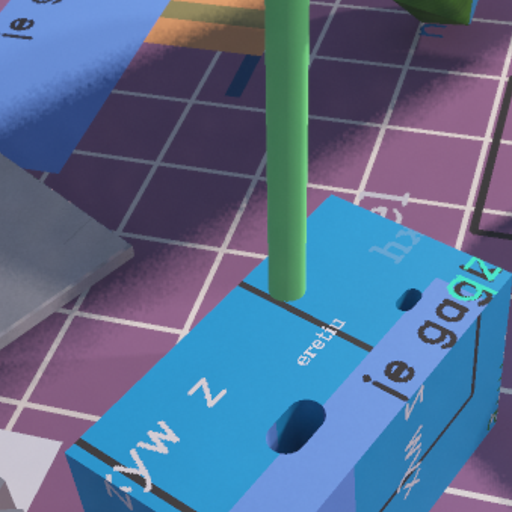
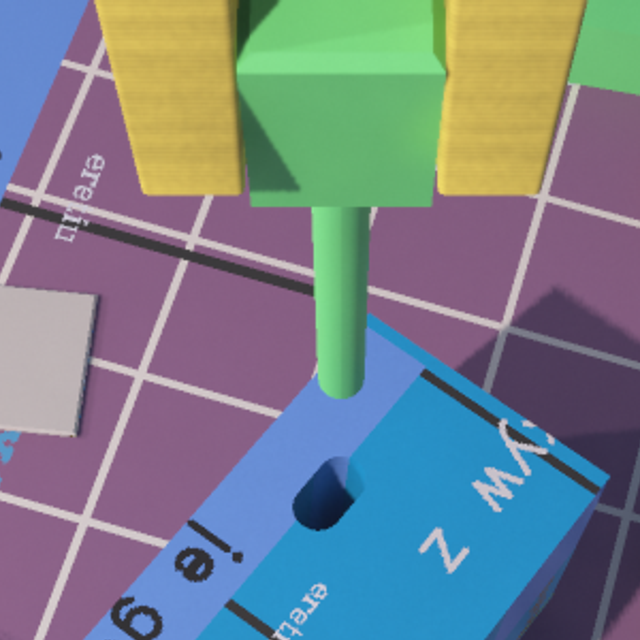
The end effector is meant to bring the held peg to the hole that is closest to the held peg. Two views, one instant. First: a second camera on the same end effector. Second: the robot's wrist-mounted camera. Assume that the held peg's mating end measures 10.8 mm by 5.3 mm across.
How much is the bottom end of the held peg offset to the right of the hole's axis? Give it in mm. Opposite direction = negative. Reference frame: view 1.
+0.6

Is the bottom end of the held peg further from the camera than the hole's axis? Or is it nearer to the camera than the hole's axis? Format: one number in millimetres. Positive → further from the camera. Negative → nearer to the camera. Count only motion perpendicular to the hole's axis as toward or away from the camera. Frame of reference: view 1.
-0.5

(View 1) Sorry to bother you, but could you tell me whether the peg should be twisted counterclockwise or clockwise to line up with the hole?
Clockwise

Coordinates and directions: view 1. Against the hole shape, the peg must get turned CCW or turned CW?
CW

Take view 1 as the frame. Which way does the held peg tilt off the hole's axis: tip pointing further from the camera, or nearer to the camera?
nearer

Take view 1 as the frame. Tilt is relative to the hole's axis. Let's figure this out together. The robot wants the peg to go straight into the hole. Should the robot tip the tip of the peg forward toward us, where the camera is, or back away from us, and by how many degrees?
Back away from us, 7 degrees.

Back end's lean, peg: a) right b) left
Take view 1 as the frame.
a

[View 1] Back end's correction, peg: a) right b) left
b
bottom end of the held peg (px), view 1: (286, 278)
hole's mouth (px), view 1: (296, 426)
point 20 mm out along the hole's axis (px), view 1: (289, 347)
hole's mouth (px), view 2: (329, 493)
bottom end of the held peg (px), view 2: (341, 355)
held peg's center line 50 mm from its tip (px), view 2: (341, 125)
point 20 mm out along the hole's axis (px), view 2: (338, 423)
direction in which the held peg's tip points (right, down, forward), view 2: [0.00, 0.22, 0.98]
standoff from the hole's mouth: 35.8 mm
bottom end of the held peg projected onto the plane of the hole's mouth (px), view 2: (325, 489)
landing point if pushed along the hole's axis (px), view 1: (299, 428)

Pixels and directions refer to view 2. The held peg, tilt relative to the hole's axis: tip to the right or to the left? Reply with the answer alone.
right

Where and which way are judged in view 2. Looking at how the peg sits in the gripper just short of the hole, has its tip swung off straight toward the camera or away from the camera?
Its tip has swung 8° away from the camera.
